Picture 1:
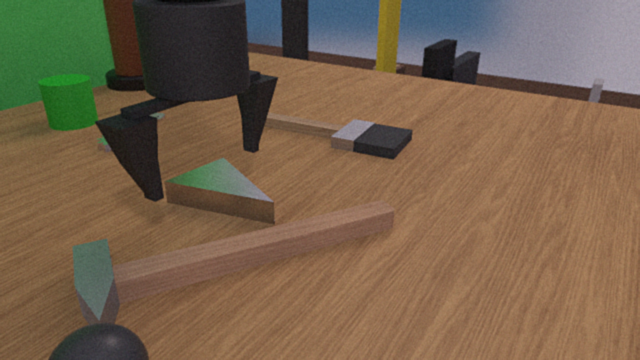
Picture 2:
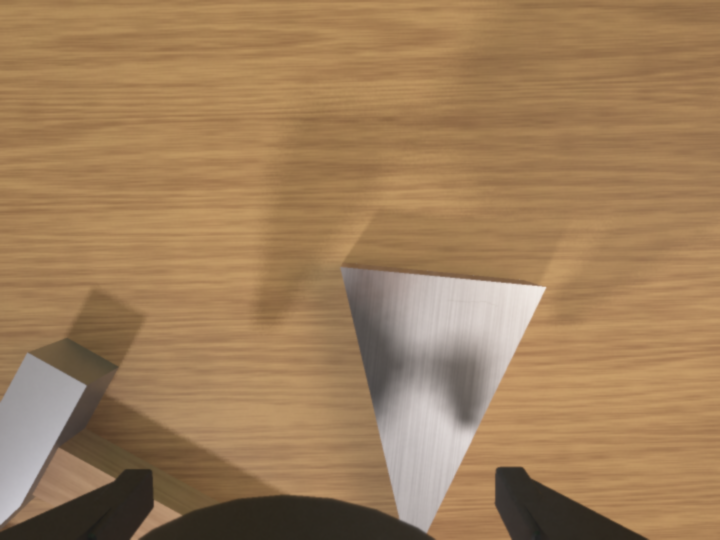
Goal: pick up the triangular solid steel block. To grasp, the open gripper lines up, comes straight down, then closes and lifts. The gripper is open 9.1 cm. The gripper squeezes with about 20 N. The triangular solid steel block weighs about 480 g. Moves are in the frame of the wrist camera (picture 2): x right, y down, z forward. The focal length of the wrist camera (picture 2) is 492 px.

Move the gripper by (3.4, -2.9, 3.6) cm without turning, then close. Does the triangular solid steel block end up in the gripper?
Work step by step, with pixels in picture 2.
Open fingertips: (297, 356) and (564, 355)
Their height above the table: 0.7 cm
Way in: clear.
The fingers overlap it by 1.3 cm from their tips.
Width at the pads: 4.8 cm
Once gripped, the pads press on it about 20° from head-on.
Weight: about 480 g
Center of mass: (427, 367), 0.3 cm horizontally from the middle of where it's gripped
The pads can hold that.
Answer: Yes

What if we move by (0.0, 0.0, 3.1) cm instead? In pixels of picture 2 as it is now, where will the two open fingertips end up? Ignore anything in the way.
(193, 446) and (468, 445)

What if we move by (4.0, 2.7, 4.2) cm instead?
(318, 512) and (576, 510)
